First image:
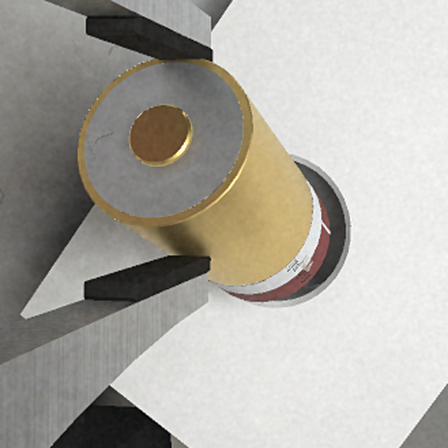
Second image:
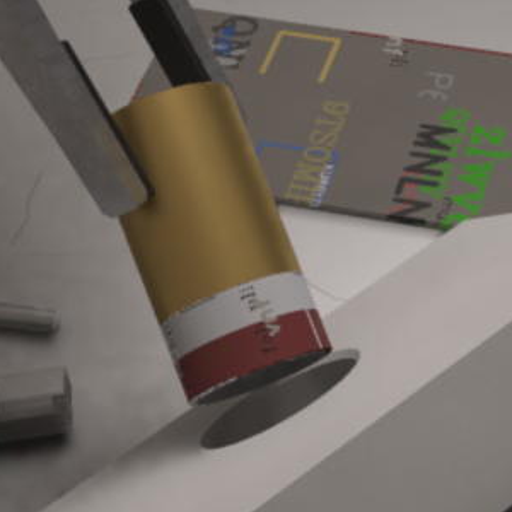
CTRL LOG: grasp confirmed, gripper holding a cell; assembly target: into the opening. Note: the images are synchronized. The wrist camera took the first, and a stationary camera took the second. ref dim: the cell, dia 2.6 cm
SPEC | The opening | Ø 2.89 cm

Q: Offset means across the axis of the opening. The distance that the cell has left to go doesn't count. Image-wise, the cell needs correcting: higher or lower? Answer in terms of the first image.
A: Higher
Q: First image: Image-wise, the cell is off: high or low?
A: Low
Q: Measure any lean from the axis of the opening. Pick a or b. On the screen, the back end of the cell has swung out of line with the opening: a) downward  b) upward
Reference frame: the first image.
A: b
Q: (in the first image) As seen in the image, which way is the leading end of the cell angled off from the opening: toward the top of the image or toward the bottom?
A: bottom
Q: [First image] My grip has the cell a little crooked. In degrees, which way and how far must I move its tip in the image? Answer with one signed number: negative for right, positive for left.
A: 3°
